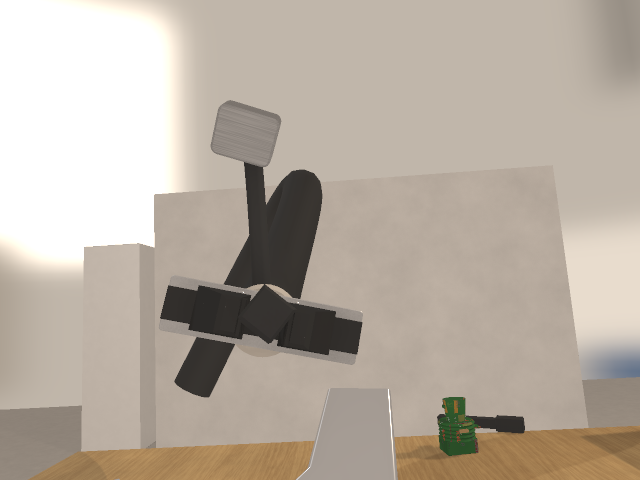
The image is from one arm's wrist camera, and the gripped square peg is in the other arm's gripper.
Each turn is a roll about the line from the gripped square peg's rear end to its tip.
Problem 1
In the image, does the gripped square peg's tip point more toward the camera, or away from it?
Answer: Toward

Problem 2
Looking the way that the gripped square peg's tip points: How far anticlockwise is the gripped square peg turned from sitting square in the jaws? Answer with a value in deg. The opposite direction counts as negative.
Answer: 27
